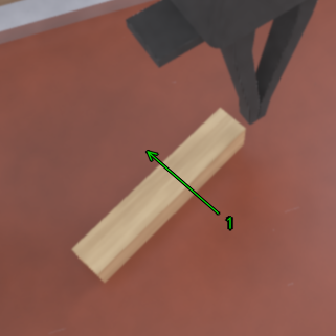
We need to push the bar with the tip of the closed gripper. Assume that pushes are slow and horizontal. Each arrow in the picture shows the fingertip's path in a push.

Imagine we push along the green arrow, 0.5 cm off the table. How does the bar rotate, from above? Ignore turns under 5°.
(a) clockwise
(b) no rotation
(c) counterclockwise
c
